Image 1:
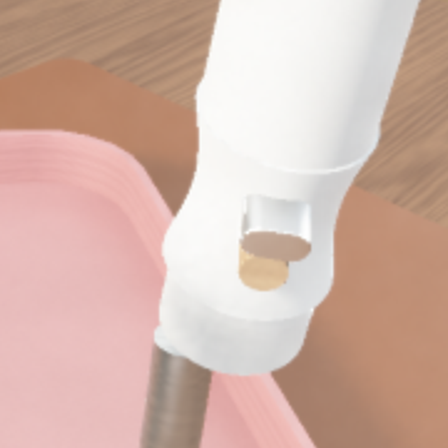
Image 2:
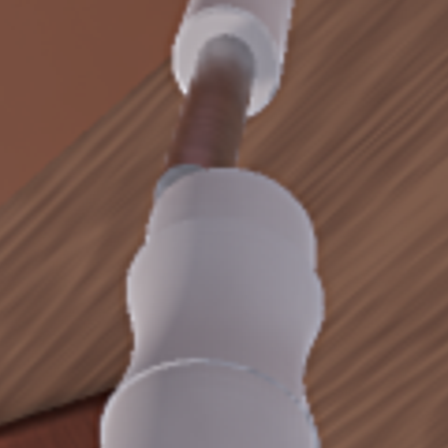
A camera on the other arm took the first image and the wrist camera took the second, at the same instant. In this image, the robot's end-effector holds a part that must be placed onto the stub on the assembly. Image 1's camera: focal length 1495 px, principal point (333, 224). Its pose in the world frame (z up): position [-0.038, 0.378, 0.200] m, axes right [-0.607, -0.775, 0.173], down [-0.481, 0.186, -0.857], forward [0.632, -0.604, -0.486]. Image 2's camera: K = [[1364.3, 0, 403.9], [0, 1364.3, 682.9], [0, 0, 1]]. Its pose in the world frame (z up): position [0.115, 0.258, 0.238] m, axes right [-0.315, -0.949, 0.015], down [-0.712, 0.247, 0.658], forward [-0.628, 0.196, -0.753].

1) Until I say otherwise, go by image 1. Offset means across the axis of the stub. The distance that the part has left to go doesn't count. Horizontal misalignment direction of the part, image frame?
right
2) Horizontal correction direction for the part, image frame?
left
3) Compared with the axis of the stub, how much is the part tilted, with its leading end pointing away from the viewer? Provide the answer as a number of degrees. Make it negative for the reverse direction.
+10.4
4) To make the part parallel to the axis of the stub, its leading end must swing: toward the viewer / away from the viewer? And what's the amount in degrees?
toward, 10.4°
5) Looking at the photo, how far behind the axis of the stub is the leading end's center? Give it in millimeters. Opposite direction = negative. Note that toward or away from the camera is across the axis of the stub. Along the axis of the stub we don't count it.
-1
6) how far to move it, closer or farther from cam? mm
farther, 1 mm
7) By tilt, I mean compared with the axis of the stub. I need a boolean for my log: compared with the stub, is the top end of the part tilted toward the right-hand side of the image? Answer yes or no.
yes
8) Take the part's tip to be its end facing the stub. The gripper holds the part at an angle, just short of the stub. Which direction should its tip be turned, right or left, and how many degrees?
Right, 3.9 degrees
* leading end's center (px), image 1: (231, 322)
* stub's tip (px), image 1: (185, 338)
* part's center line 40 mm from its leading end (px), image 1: (313, 21)
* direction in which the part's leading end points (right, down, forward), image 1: [-0.23, 0.74, 0.63]
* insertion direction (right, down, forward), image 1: [-0.17, 0.86, 0.49]
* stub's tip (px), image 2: (191, 200)
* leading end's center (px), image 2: (232, 241)
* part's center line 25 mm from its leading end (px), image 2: (214, 412)
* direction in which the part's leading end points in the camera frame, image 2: [-0.01, -0.79, 0.61]
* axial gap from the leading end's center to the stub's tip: 4 mm
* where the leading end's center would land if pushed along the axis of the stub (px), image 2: (235, 226)
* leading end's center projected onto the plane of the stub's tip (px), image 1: (227, 350)
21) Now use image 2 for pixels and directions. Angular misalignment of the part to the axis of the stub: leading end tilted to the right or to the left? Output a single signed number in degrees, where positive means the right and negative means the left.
-3.3
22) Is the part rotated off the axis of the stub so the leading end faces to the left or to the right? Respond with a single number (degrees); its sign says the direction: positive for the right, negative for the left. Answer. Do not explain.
-3.3
